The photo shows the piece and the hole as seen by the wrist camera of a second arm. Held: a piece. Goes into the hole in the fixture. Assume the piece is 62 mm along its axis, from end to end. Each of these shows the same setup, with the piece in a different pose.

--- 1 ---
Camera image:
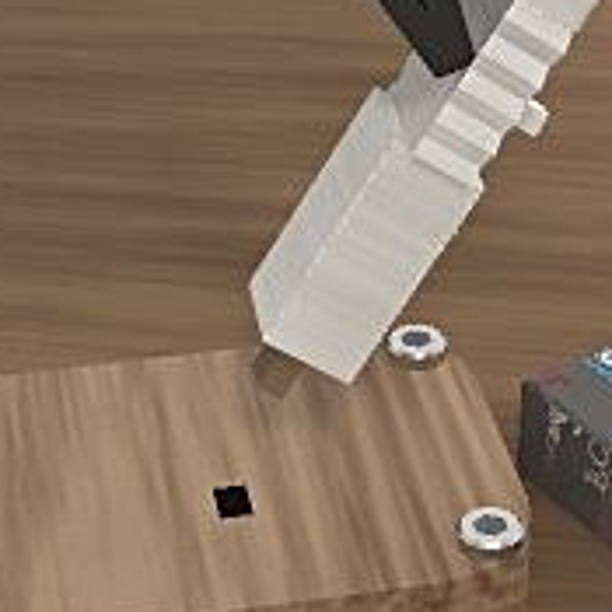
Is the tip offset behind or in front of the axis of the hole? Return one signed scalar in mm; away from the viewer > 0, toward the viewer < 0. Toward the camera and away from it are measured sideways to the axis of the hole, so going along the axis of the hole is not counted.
3.3

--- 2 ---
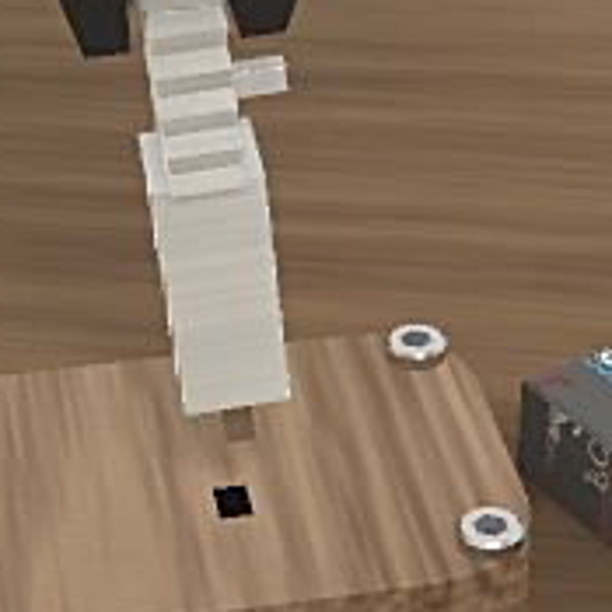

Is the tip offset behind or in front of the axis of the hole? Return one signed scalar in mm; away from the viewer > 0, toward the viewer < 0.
-1.8

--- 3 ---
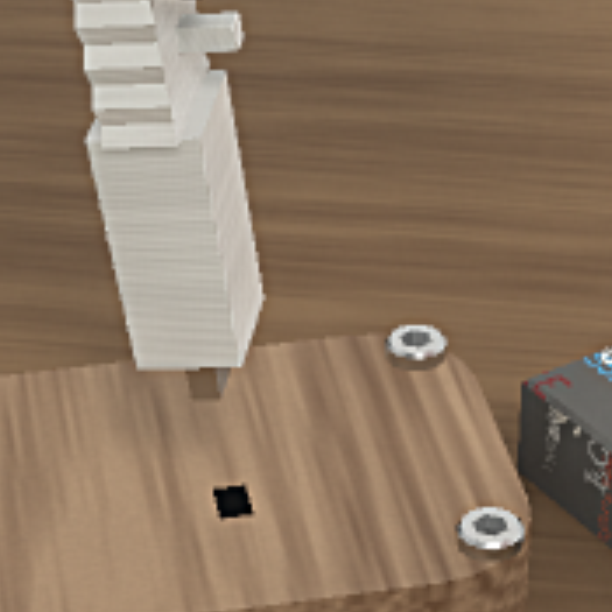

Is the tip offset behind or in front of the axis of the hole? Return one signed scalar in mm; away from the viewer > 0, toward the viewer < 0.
-3.8

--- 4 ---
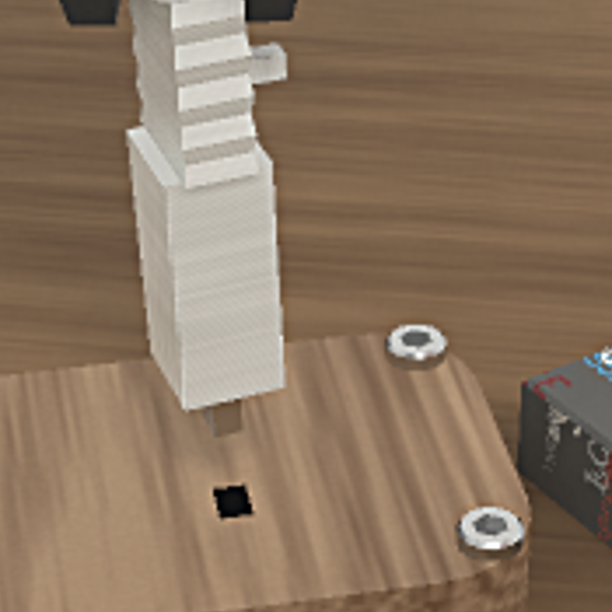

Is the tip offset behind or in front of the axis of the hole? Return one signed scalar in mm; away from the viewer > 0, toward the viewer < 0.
-1.1

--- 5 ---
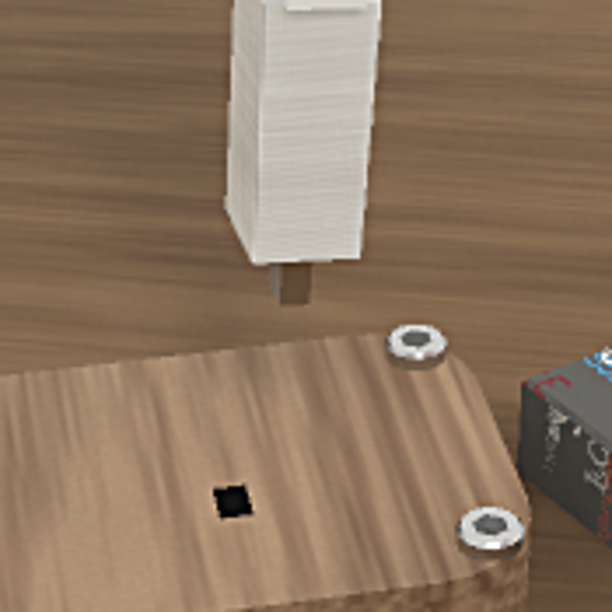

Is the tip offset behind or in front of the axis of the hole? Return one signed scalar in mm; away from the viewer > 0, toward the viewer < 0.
-1.8
